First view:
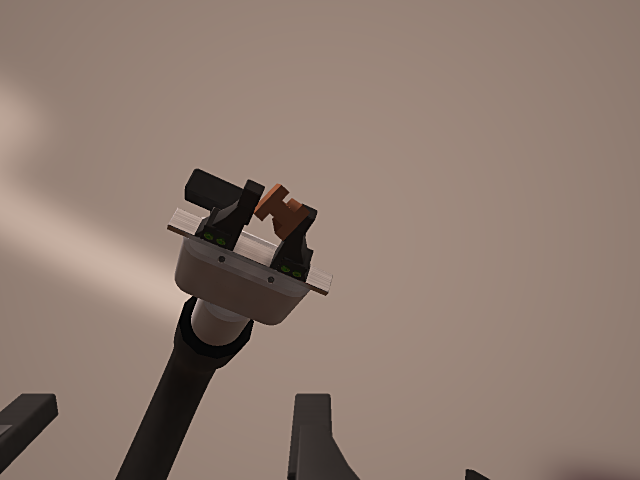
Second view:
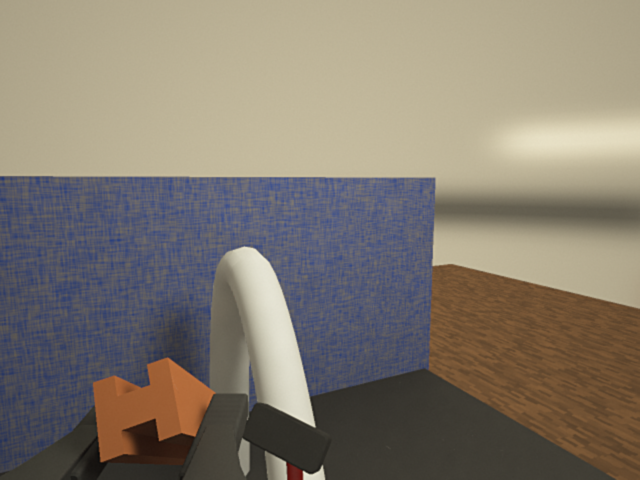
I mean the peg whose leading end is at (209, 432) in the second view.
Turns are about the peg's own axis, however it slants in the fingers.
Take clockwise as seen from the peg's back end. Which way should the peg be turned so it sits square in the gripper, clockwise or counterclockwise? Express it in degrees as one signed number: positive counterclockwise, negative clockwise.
-19.4

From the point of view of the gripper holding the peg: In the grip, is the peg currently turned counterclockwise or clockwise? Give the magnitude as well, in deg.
Counterclockwise, 19.4°
